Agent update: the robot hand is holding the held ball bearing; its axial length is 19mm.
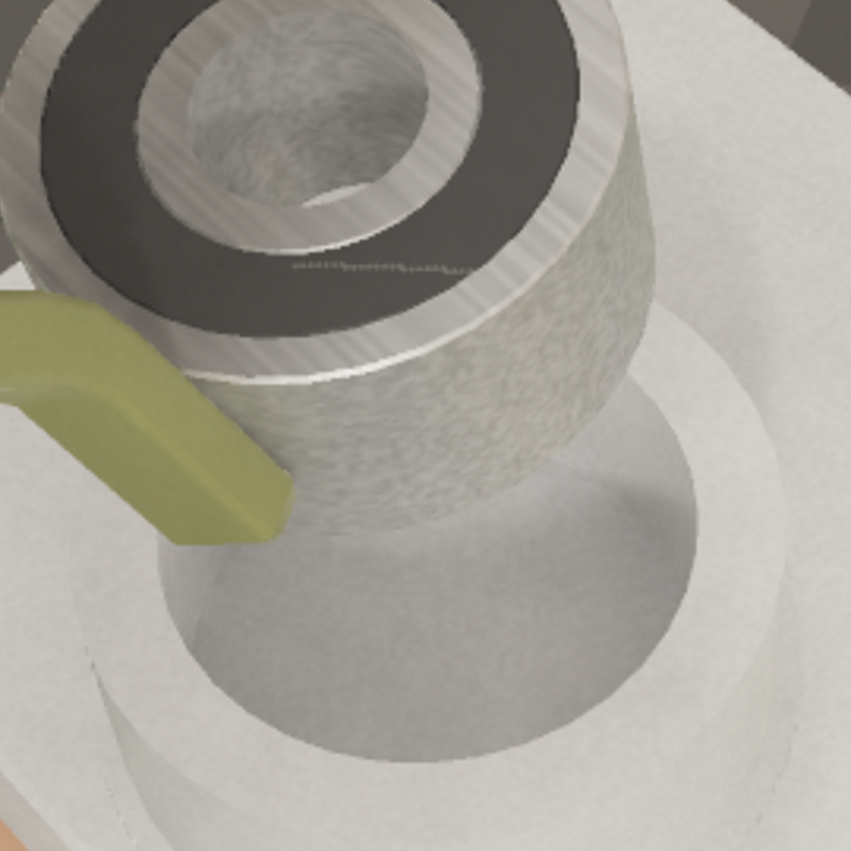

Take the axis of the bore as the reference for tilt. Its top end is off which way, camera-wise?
Toward the camera.
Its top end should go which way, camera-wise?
Away from the camera.
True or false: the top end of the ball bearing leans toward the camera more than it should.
True
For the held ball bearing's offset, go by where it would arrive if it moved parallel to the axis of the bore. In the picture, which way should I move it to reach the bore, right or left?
right
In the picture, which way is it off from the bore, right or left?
left
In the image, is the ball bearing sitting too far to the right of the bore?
No
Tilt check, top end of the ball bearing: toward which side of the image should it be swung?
Right
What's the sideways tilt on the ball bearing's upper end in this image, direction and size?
Left, 5°
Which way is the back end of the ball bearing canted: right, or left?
It's canted left.
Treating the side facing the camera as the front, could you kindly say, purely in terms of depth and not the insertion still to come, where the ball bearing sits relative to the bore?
Behind it
